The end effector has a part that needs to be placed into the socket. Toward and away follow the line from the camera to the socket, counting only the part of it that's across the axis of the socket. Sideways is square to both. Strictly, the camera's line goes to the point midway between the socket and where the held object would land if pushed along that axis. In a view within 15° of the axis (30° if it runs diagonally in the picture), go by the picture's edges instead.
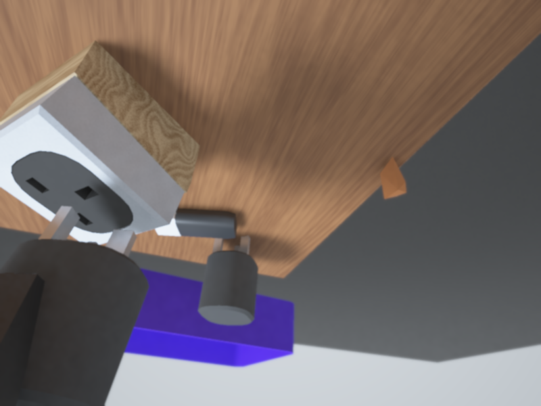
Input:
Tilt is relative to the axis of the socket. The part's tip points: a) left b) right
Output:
a
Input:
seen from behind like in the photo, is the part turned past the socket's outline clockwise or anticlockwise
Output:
clockwise
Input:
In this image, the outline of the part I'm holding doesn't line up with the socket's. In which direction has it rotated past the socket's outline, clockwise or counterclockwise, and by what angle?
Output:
Clockwise, 28°.
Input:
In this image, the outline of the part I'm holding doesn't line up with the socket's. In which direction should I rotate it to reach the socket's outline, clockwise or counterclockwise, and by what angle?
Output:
Counterclockwise, 28°.
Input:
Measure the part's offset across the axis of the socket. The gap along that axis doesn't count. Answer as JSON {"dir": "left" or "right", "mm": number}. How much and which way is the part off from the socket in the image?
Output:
{"dir": "right", "mm": 16.7}
